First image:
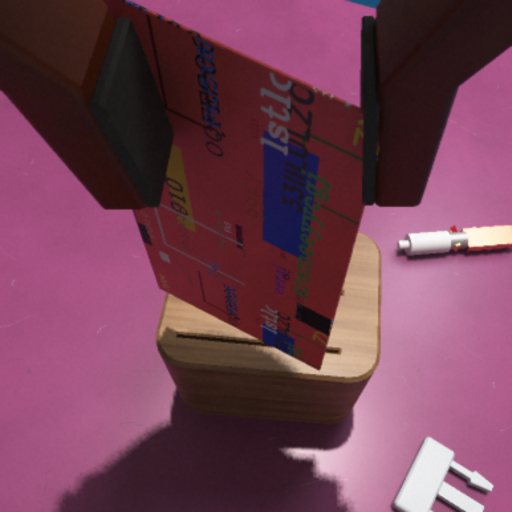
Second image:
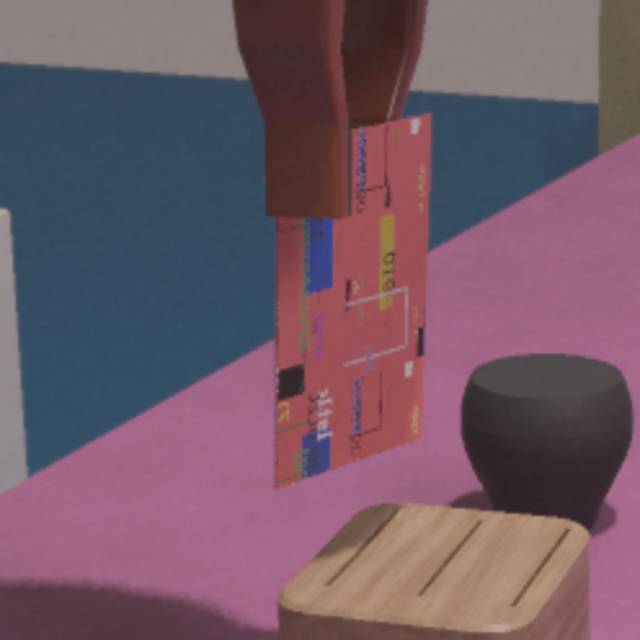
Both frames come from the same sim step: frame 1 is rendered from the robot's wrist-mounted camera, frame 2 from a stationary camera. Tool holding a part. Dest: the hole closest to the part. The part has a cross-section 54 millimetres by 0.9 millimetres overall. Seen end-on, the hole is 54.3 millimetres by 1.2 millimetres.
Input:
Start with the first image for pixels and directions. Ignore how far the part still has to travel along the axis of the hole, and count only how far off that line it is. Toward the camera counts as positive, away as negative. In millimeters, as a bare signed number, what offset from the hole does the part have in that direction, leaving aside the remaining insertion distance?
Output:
3
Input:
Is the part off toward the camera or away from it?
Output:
toward
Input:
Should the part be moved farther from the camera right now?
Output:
Yes
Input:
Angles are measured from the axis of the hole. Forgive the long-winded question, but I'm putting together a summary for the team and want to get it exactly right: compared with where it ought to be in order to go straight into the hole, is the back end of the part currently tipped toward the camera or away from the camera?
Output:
Away
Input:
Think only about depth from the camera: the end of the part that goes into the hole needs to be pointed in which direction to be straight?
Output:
Away from the camera
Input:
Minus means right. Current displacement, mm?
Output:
6 mm
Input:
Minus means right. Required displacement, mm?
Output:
-6 mm
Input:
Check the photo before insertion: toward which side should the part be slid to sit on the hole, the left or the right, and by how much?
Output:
The right, 6 mm
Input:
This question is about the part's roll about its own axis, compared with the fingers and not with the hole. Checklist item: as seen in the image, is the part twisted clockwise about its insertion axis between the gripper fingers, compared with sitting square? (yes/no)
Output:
Yes
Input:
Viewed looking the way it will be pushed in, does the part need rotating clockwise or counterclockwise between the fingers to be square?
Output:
counterclockwise
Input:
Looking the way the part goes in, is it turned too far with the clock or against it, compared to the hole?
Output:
With it
